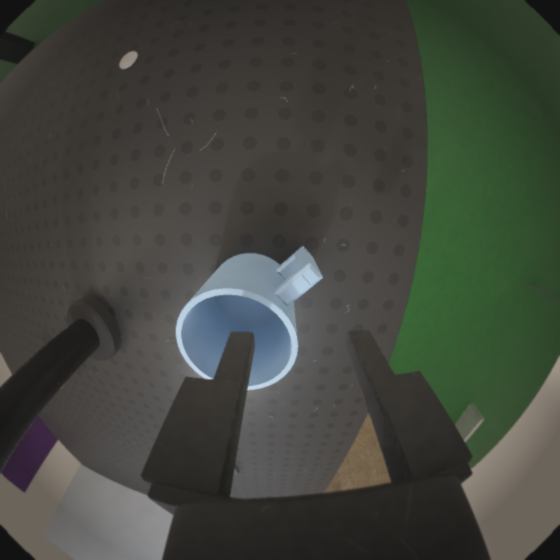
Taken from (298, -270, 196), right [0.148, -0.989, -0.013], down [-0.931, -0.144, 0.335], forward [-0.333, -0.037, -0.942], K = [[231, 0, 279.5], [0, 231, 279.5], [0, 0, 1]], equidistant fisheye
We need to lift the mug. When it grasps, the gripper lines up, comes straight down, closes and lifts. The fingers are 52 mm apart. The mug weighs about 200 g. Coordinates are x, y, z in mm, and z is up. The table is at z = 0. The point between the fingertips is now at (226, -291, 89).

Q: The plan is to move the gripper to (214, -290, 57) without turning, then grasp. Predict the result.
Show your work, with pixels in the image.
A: Open fingertips: (256, 329) and (329, 328)
Their height above the table: 57 mm
Way in: clear.
The fingers overlap it by 27 mm from their tips.
Width at the pads: 4 mm
Once gripped, the pads press on it head-on.
Weight: about 200 g
Center of mass: (251, 306), 32 mm horizontally from the middle of where it's gripped
The pads can hold that.
Answer: It's held firmly, and lifts cleanly.
